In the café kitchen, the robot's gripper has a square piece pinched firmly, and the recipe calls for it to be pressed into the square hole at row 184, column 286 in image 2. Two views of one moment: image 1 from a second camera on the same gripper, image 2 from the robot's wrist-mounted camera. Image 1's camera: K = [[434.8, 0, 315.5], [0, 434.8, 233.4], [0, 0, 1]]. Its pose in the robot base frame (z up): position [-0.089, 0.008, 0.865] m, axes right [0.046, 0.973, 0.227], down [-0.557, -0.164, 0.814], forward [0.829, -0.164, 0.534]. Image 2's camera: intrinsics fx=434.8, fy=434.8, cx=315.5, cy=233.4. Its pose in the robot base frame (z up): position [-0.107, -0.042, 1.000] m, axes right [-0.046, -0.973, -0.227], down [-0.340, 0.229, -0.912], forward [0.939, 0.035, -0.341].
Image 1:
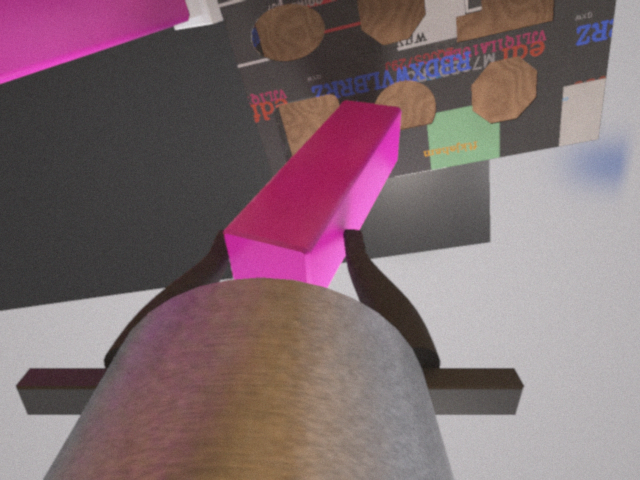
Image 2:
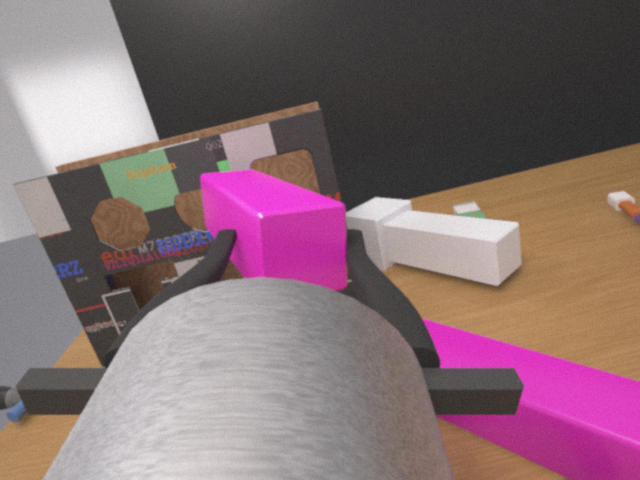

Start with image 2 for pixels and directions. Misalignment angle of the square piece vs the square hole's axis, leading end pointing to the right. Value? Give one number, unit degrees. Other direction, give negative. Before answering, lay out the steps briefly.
Leading end at (230, 198)
50 mm back along its center line: (254, 216)
If it were straight, that would be at (214, 229)
The difference has a component of 39.3 px to the right
At about 2.29 px/mm, that's 39.3 / 2.29 = 17.2 mm
Its rear end leans asin(17.2 / 50) = 20° that way, so its leading end points to the left
Answer: -20
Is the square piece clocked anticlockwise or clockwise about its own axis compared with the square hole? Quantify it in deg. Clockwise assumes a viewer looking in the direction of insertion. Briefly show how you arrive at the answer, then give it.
Across its leading end, its midline runs from (228, 173) to (233, 223)
Matched to the square hole, that would run from (223, 174) to (238, 222)
So it's rolled about 12° clockwise
Answer: clockwise, 12°
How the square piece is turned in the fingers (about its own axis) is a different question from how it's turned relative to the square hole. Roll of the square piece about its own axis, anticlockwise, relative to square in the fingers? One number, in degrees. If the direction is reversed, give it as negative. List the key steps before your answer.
Across its leading end, its midline runs from (228, 173) to (233, 223)
Square in the fingers, that would run from (229, 173) to (231, 223)
So it's rolled about 3° anticlockwise
Answer: 3
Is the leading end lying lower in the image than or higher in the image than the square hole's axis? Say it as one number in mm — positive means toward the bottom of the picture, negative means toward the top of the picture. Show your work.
Leading end at (230, 198), square hole at (286, 184)
Gap along the axis ≈ 11.1 mm
Pushed straight in, it lands at (233, 193)
Its miss has a component of 8.4 px toward the bottom of the picture
Scale that way ≈ 1.72 px/mm
Offset = 8.4 / 1.72 = 4.9 mm
Answer: 4.9
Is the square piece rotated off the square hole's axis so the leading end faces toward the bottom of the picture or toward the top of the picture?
down
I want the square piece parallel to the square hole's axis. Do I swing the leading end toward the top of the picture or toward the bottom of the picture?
up
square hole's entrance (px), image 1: (311, 131)
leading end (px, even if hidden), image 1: (370, 131)
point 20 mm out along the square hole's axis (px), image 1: (309, 146)
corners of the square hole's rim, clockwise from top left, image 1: (272, 107), (336, 93), (349, 154), (289, 166)
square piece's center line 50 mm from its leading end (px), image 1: (335, 180)
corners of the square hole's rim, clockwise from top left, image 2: (249, 162), (309, 148), (323, 206), (265, 219)
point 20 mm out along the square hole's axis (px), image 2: (286, 193)
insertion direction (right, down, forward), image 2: [-0.05, -0.34, 0.94]
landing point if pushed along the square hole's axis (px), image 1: (369, 123)
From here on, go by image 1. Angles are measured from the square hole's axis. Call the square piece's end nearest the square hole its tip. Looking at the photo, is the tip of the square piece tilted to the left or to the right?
To the right.
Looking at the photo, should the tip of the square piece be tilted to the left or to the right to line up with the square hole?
To the left.
